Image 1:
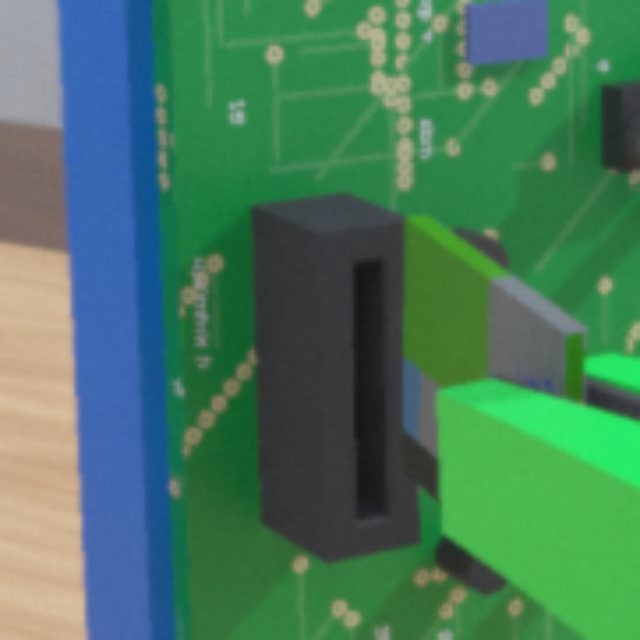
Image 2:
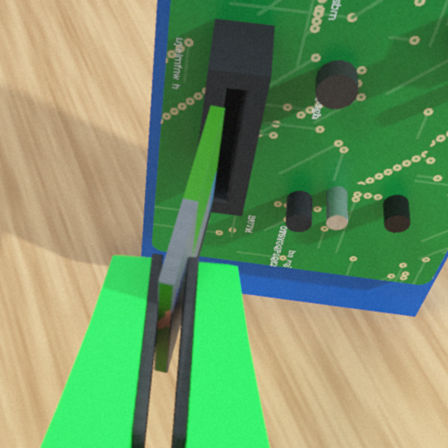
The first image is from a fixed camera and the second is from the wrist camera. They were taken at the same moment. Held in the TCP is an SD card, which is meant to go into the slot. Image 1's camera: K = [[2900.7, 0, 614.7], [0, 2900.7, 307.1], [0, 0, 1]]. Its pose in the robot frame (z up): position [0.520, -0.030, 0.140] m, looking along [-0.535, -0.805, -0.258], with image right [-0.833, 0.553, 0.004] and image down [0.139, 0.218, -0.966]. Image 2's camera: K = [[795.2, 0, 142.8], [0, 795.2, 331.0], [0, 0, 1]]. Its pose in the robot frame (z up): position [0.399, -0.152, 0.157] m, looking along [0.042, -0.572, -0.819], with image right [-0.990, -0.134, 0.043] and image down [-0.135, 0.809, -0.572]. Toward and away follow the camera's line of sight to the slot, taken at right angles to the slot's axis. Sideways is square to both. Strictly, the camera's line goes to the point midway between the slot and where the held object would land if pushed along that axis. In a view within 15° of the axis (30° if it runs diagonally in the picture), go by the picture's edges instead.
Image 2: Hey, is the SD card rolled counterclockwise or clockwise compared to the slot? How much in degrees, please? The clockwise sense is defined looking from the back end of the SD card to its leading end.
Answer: Counterclockwise, 1 deg
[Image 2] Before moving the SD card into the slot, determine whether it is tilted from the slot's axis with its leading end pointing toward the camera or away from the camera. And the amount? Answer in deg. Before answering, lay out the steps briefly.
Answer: If it were straight, the SD card would be seen about 43° from end-on
It's seen about 47° from end-on
Its back end leans 47 - 43 = 4° away from the camera, so its leading end points toward the camera
Final answer: Toward, 4 deg
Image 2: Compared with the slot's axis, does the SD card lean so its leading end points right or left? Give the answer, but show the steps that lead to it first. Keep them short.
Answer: Leading end at (211, 163)
30 mm back along its center line: (166, 320)
If it were straight, that would be at (192, 314)
The difference has a component of 25.3 px left
At about 7.27 px/mm, that's 25.3 / 7.27 = 3.5 mm
Its back end leans asin(3.5 / 30) = 7° that way, so its leading end points right
Final answer: Right
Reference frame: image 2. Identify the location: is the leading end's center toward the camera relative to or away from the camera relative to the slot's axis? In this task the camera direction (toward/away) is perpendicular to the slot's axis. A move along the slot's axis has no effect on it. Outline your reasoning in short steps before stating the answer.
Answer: Image 2: leading end at (211, 163), slot at (226, 149)
Image 1: leading end at (413, 343), slot at (371, 392)
Let g be the gap along the axis, d the offset away from image 2's camera, and s the offset to the right in image 2
s ≈ -2.3 mm
In image 2 it looks 2.3 mm out along the axis: 0.66 g + 0.75 d + 0.01 s = 2.3
In image 1 it looks -5.6 mm across the axis (down is positive): 0.83 d - 0.56 s = -5.6
Solving: g = 13.0 mm, d = -8.3 mm
Final answer: Toward
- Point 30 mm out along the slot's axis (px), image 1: (541, 477)
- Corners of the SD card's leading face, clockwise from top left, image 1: (403, 216), (425, 213), (423, 466), (402, 470)
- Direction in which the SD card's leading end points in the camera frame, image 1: [-0.45, -0.31, 0.84]
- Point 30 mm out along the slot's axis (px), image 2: (212, 282)
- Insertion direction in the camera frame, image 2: [0.13, -0.81, 0.57]
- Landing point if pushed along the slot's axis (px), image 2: (217, 110)
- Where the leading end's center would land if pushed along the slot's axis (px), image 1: (345, 312)
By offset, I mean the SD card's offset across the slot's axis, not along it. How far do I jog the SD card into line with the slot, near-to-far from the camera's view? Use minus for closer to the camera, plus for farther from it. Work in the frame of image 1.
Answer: +6.4 mm
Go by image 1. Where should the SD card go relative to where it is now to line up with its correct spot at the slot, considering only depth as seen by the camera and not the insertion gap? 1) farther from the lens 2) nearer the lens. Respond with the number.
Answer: 1
